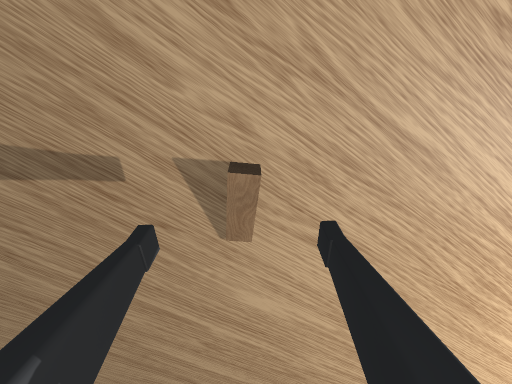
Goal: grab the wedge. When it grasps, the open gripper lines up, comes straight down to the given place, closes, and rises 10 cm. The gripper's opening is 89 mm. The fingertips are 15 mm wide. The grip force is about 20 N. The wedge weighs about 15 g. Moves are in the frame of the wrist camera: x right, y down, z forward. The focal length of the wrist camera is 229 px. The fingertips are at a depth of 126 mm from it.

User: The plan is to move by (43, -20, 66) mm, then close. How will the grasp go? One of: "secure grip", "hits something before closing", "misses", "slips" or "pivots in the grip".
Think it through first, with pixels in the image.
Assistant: Open fingertips: (242, 198) and (348, 196)
Their height above the table: 5 mm
Way in: a finger hits the wedge at (239, 196).
Answer: hits something before closing
